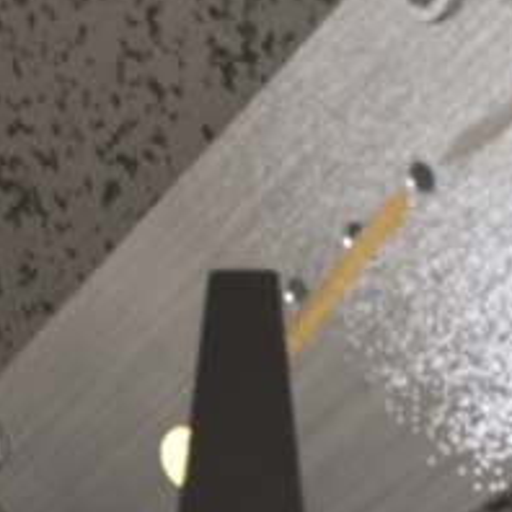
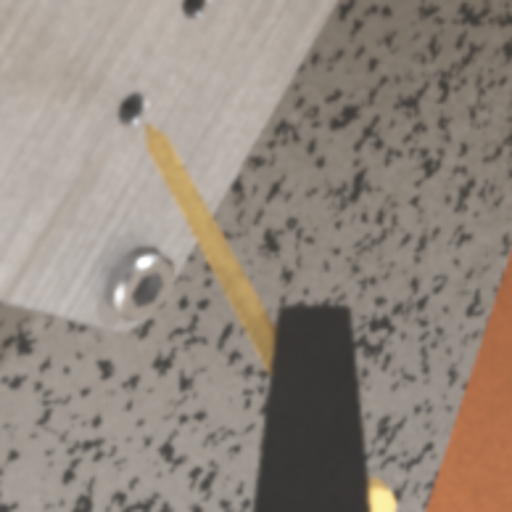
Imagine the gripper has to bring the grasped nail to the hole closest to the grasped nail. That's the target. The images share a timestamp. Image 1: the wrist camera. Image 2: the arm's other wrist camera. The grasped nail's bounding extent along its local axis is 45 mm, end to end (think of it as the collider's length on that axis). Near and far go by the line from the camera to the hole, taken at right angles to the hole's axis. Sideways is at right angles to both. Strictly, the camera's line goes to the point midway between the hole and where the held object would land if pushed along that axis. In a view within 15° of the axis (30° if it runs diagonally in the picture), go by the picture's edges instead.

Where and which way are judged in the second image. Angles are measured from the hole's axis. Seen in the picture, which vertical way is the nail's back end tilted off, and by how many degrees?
Down, 14.0°
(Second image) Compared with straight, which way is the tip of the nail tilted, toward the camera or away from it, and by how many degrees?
Away from the camera, 12.5°
